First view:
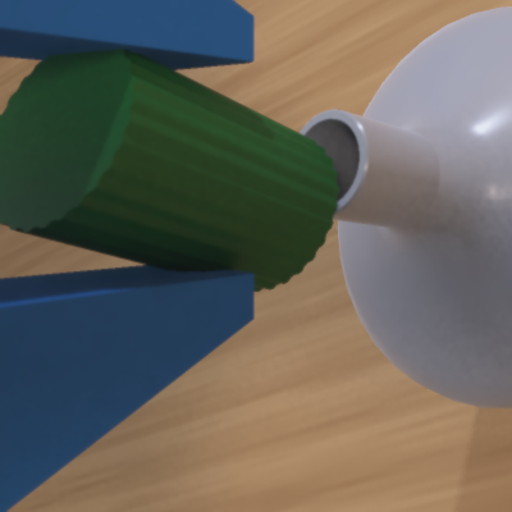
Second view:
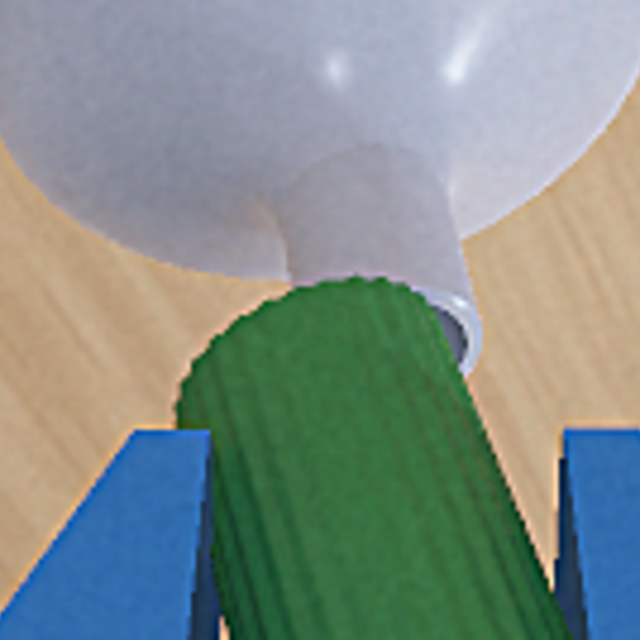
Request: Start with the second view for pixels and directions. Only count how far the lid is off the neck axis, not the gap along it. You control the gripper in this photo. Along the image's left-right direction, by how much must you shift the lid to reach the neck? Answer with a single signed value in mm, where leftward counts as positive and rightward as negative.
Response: -5.7 mm
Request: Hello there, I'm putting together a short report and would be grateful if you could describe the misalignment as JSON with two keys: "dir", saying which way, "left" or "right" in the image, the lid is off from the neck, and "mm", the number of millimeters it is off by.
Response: {"dir": "left", "mm": 5.7}
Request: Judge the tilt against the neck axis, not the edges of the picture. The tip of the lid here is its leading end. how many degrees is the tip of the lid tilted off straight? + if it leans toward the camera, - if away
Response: +4°
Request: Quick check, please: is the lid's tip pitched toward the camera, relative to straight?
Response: Yes
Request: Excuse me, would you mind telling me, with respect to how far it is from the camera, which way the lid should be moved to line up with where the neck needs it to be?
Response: Farther from the camera
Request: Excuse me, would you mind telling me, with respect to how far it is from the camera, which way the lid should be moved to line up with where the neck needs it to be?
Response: Farther from the camera
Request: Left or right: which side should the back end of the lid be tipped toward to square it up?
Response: Left
